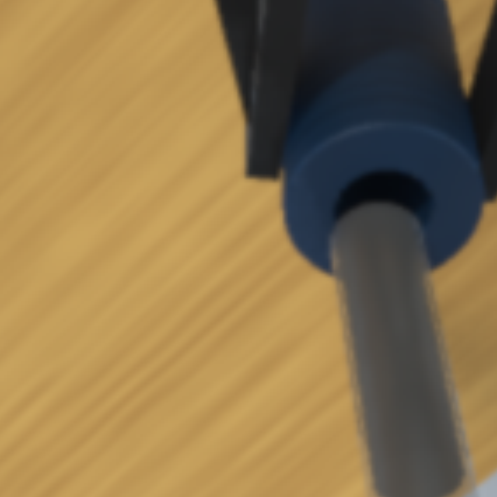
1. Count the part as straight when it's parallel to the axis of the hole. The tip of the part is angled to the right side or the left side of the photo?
It is angled to the left side.
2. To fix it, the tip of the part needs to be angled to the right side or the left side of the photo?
It needs to be angled to the right side.
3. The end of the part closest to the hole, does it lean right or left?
It leans left.
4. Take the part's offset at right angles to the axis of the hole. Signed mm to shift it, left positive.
-1.6 mm
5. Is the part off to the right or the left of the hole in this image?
The left
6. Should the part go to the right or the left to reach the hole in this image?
The right
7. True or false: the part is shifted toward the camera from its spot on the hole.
False
